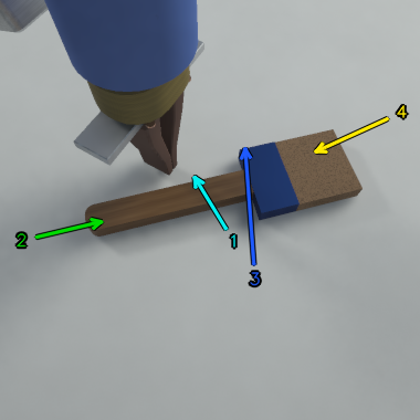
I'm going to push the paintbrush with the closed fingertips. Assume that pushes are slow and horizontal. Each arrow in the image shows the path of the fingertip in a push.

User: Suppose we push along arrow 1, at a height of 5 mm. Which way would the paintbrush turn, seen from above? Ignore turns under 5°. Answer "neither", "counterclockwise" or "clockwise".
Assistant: clockwise
